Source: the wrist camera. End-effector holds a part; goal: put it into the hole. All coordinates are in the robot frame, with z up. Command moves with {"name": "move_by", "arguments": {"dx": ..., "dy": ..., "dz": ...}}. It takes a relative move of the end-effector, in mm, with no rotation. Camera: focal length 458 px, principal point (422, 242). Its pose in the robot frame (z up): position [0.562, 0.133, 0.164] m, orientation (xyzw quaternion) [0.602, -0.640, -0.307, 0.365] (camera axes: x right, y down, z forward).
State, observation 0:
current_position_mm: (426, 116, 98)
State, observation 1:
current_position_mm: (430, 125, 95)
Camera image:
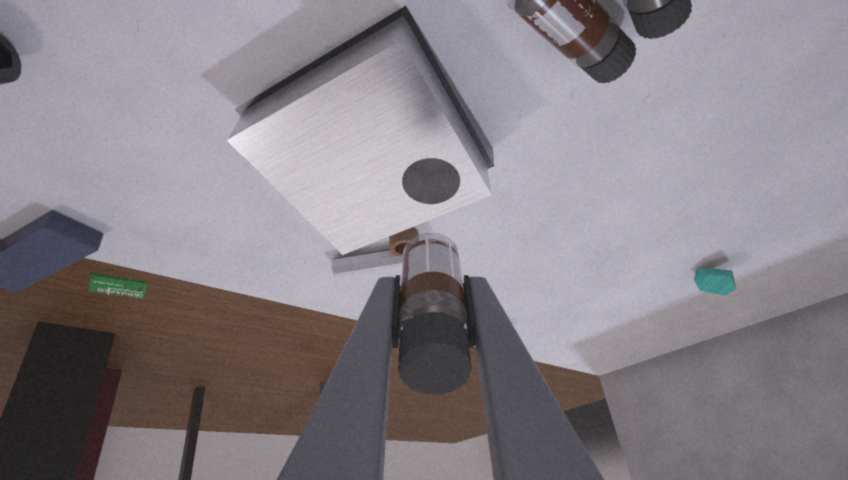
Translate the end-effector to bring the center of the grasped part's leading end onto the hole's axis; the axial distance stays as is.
{"name": "move_by", "arguments": {"dx": -2, "dy": 0, "dz": 0}}

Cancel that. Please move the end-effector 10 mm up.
{"name": "move_by", "arguments": {"dx": 0, "dy": 0, "dz": 10}}
